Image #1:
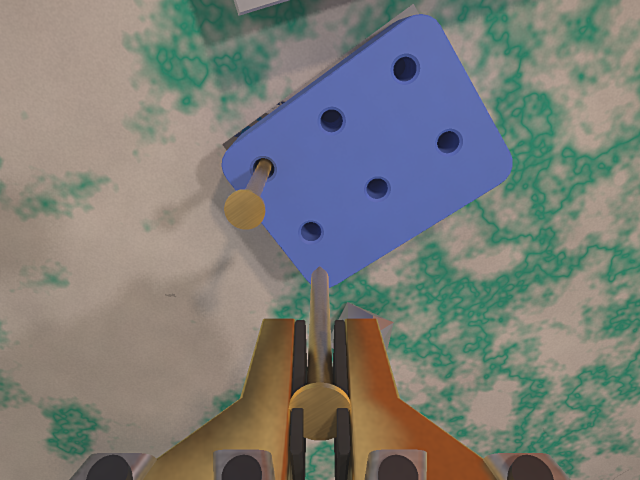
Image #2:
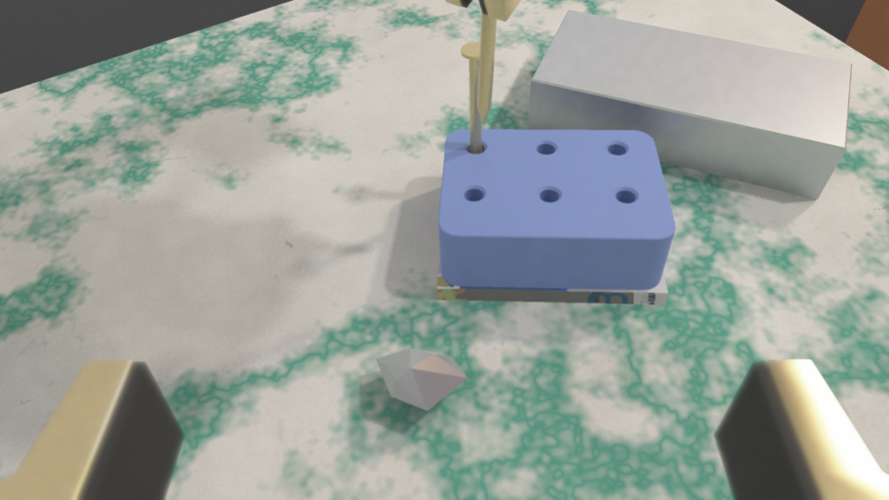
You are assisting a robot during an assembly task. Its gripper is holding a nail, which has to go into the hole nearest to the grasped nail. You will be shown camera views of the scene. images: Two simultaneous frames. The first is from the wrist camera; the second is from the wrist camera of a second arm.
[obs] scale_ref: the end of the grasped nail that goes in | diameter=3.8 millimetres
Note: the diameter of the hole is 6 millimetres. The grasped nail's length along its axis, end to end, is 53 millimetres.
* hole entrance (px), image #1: [311, 232]
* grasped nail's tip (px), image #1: [319, 267]
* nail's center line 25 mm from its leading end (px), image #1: [319, 316]
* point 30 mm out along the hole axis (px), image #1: [308, 280]
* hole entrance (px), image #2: [473, 193]
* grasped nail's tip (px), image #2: [483, 123]
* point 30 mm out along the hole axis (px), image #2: [473, 109]
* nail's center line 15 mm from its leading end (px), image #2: [486, 73]
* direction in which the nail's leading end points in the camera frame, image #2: [-0.01, 0.73, 0.68]
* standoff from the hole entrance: 25.6 mm
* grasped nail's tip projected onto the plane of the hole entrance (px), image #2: [482, 194]
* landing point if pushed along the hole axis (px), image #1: [319, 228]

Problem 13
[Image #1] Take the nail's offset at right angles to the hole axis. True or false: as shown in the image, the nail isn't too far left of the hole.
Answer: True

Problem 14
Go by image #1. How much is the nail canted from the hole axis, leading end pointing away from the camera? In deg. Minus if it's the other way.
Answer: +4

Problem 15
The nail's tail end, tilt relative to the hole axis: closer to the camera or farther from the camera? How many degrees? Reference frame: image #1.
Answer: 4° closer

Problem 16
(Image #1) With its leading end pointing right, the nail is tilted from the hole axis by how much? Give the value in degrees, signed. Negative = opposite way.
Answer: 0

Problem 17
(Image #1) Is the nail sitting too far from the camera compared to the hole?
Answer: No

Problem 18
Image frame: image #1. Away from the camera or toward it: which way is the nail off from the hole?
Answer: toward

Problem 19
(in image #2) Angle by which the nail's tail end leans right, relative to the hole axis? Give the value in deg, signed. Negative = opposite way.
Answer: +2
